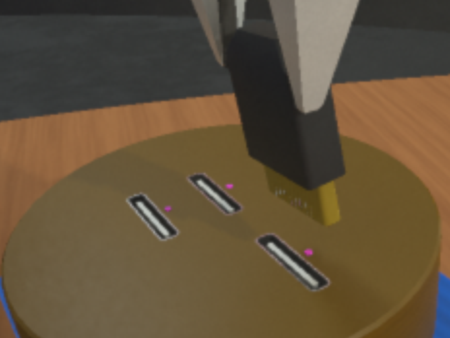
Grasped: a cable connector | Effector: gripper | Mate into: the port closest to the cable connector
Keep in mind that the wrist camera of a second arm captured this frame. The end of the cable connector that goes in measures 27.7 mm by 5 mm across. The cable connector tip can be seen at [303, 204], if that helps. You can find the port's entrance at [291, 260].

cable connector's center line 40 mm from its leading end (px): [272, 52]
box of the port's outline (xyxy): [257, 234, 328, 289]
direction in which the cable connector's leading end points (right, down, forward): [0.15, 0.86, 0.49]
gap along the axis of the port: 14.6 mm
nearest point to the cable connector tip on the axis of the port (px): [287, 212]
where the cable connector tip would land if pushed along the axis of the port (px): [306, 252]
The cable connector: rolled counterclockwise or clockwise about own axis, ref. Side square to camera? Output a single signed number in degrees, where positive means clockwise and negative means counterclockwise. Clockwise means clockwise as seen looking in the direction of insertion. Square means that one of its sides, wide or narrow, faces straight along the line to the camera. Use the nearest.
-26.9
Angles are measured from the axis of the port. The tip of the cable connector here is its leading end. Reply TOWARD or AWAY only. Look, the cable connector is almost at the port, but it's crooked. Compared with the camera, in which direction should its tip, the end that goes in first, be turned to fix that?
AWAY
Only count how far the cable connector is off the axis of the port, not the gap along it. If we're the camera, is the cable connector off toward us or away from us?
away from us
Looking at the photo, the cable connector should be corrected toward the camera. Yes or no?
Yes
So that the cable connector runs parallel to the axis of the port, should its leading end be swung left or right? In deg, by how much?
left, 7.1°
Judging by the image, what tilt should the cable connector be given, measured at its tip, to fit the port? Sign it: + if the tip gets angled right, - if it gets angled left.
-7.1°
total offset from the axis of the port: 5.3 mm
